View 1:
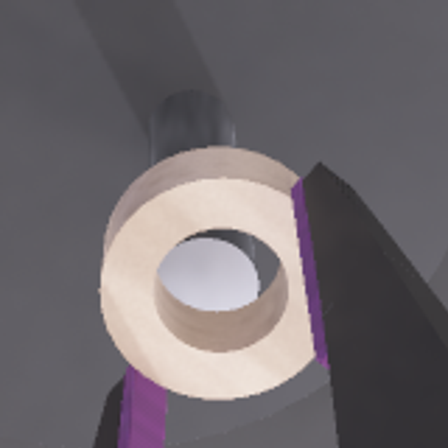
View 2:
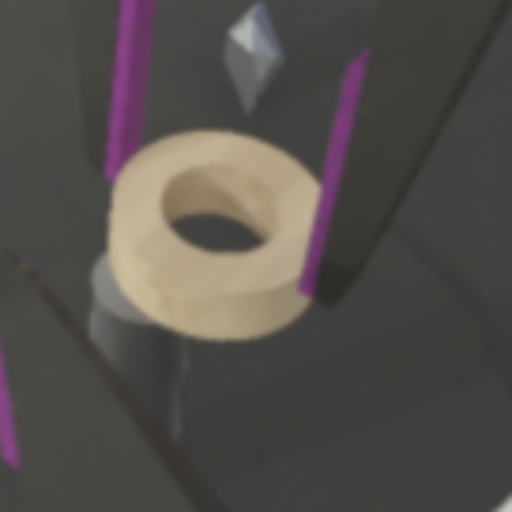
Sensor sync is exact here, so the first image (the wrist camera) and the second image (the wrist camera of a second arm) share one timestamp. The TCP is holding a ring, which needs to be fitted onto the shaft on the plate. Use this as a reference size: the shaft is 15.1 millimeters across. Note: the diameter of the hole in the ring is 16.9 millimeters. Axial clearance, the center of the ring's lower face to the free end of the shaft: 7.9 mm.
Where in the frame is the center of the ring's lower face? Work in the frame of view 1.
(217, 252)
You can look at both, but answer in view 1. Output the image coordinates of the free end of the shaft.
(204, 287)
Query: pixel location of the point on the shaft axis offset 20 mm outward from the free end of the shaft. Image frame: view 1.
(211, 368)
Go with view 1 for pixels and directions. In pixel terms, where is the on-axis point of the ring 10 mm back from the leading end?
(220, 289)
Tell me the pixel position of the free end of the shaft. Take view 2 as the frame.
(143, 281)
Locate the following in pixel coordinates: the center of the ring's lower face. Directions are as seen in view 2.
(212, 256)
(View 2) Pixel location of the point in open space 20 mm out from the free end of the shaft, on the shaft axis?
(150, 193)
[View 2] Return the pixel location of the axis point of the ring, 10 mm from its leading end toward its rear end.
(220, 210)
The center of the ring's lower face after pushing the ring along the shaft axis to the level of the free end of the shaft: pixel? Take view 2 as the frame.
(208, 290)
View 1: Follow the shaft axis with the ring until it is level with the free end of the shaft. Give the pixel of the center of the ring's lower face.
(214, 225)
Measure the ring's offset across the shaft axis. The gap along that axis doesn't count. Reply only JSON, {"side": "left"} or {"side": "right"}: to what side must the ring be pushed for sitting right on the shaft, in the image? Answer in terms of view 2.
{"side": "left"}
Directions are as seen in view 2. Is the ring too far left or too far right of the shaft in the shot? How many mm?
Right, 9.5 mm
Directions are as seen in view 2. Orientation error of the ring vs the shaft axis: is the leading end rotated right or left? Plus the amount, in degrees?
1 degree left
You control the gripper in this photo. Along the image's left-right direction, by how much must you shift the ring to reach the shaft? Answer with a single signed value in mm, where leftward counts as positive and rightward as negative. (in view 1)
+2.3 mm
